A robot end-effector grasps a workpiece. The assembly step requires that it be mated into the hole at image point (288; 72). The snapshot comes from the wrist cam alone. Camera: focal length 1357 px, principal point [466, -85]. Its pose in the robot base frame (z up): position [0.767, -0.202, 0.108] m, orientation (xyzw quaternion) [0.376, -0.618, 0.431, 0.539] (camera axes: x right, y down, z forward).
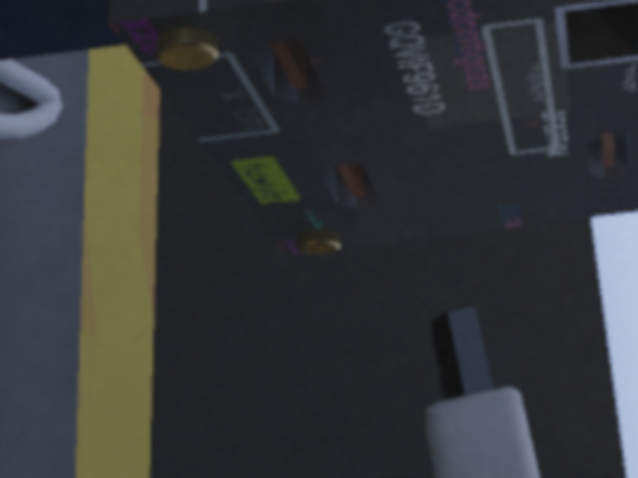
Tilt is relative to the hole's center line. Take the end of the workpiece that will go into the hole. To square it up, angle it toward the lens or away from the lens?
Toward the lens

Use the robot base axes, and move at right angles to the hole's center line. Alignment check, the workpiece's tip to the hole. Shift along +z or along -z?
-z

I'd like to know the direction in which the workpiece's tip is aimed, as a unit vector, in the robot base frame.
[0.59, -0.79, -0.13]

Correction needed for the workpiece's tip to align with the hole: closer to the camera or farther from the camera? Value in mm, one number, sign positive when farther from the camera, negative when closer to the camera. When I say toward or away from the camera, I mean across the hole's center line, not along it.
-19.6

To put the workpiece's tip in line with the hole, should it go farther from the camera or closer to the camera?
Closer

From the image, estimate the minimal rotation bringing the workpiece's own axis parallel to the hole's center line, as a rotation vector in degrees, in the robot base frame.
[-6, -5, 2]

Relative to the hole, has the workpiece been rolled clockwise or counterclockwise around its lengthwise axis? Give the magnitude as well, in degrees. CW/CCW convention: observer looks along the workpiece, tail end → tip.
6° clockwise

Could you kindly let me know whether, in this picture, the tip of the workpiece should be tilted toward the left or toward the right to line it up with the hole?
The tip should be tilted toward the right.

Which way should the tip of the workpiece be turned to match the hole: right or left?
Right
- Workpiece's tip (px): [453, 329]
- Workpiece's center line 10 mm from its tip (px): [474, 429]
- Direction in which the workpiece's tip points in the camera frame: [-0.21, -0.81, 0.55]
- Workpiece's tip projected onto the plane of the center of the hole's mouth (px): [437, 138]
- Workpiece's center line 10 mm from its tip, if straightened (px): [461, 432]
